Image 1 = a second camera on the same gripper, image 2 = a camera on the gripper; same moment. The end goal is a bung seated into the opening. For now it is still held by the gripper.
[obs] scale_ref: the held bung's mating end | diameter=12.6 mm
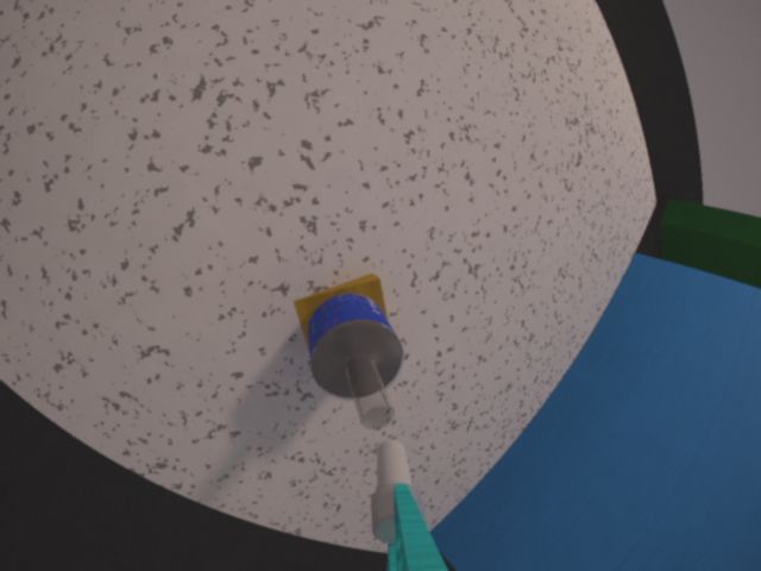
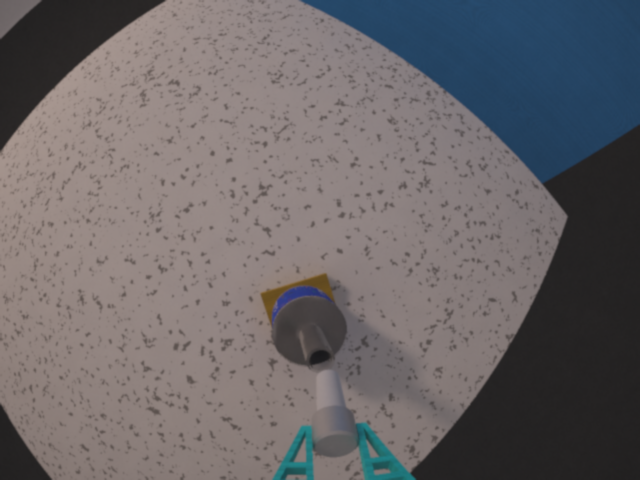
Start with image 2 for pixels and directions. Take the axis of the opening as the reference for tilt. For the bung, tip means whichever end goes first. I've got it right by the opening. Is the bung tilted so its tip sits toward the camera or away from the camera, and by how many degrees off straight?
Tip toward the camera, 9°
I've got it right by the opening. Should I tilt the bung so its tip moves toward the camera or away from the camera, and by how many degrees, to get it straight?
Tip away from the camera, 9°
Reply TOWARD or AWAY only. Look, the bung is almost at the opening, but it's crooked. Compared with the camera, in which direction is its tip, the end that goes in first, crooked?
TOWARD
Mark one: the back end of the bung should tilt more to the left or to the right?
right
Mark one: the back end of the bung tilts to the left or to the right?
left
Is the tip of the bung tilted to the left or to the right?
The tip is tilted to the right.
